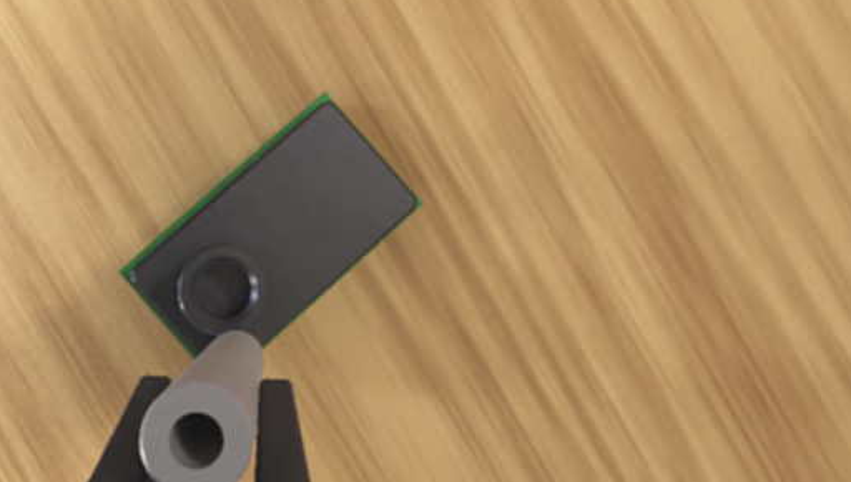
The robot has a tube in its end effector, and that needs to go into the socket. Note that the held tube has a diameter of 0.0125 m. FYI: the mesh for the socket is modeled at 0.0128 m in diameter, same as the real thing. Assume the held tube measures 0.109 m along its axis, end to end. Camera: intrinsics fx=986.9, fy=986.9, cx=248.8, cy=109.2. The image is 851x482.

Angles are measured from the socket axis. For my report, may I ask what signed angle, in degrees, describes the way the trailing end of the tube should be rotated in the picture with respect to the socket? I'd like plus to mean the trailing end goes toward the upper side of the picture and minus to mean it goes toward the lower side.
-4°
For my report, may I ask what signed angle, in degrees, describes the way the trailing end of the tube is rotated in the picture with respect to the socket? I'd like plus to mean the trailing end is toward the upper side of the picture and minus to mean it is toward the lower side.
+4°
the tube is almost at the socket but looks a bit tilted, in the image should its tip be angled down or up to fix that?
its tip should be angled up.
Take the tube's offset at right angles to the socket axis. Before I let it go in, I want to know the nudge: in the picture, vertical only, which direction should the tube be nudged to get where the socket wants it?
Up
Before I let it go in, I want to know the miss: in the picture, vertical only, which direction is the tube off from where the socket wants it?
Down
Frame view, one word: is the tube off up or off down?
down
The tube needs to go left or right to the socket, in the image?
Left
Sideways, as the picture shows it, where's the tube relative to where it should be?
Too far right
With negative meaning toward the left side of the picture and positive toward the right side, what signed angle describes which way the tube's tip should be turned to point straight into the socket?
-5°
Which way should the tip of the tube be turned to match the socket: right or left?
Left
